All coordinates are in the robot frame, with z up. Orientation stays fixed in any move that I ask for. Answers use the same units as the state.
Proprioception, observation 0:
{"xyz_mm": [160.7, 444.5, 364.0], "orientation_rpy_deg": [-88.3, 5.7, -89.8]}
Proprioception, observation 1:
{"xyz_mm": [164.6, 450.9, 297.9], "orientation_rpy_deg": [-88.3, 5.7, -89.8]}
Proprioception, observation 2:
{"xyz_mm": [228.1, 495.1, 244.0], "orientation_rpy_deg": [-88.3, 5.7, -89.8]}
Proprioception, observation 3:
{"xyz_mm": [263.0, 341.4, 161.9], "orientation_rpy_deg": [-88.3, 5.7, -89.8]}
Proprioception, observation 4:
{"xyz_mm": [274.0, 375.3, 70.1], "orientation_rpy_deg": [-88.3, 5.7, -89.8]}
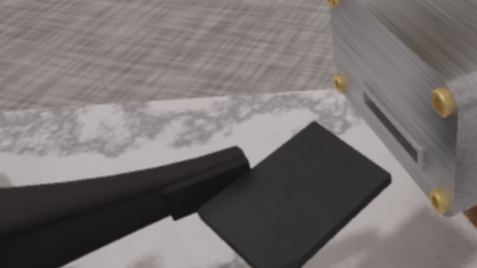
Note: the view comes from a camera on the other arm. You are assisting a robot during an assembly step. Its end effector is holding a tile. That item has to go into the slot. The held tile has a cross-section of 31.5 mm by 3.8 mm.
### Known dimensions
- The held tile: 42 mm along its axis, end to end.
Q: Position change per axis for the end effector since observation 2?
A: [45.9, -119.8, -173.9]

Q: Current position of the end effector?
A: [274.0, 375.3, 70.1]
